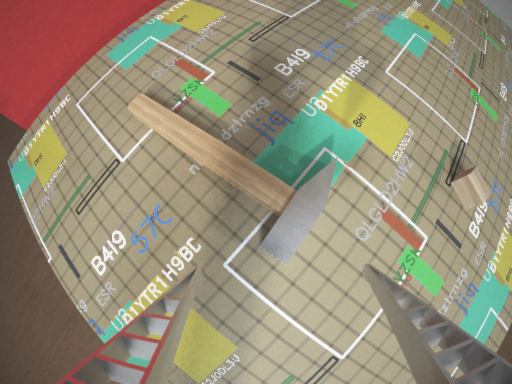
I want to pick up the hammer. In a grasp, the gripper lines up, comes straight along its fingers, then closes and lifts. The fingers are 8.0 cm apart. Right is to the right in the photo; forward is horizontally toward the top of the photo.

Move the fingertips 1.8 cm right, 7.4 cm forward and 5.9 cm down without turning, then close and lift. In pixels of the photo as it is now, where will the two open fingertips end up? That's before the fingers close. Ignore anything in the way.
[248, 167] and [348, 168]

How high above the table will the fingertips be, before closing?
3.0 cm

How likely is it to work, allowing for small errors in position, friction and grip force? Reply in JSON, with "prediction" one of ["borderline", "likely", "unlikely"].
{"prediction": "unlikely"}
